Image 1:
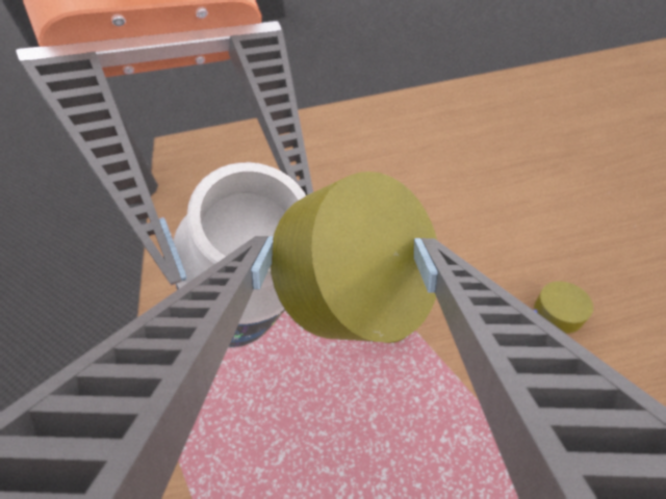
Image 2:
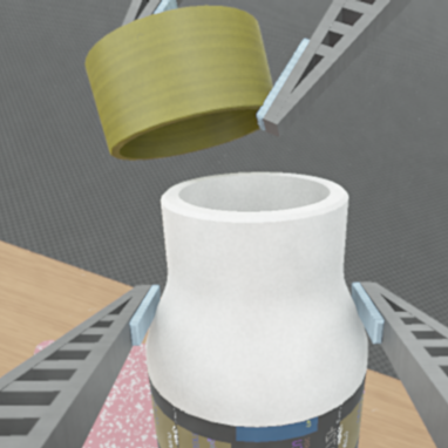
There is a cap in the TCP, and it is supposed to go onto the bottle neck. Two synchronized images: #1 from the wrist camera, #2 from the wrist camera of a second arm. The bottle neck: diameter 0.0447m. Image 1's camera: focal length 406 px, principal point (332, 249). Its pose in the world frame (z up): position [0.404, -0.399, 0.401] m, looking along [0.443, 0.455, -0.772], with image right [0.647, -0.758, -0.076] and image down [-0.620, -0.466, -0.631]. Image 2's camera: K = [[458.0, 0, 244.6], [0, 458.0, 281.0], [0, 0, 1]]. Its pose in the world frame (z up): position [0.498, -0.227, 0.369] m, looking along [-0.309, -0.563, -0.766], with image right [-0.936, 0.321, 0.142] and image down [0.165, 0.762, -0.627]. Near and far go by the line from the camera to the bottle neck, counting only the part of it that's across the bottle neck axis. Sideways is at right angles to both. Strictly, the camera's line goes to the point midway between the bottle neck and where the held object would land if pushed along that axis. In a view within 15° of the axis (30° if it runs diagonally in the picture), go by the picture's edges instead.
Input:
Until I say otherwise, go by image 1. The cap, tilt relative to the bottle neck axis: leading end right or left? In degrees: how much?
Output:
22° left
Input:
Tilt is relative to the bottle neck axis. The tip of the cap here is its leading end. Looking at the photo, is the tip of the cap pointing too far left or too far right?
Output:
It's pointing too far left.
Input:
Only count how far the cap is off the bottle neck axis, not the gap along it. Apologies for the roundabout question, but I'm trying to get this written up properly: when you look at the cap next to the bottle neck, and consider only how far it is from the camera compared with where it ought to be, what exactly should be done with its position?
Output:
Move it farther from the camera
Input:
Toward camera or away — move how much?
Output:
6.0 mm away from the camera.
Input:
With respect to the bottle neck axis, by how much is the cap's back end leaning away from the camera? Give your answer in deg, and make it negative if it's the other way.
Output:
-1
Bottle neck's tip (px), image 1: (253, 215)
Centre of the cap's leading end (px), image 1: (335, 264)
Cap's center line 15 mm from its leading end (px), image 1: (364, 258)
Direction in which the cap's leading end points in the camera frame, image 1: [-0.58, 0.14, 0.80]
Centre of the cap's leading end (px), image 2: (195, 136)
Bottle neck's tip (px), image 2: (254, 190)
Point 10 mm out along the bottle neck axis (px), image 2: (253, 148)
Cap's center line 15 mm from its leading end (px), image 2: (182, 84)
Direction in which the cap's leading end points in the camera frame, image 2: [0.25, 0.96, 0.13]
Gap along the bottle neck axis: 9.3 mm
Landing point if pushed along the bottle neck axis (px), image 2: (198, 168)
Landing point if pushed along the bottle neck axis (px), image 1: (328, 272)
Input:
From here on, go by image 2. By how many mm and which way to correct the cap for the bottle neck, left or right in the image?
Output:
14.8 mm right
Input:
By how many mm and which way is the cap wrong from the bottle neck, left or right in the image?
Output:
14.8 mm left
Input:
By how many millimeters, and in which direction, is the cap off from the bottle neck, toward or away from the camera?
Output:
30.2 mm away from the camera
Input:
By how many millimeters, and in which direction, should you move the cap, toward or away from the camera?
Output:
30.2 mm toward the camera
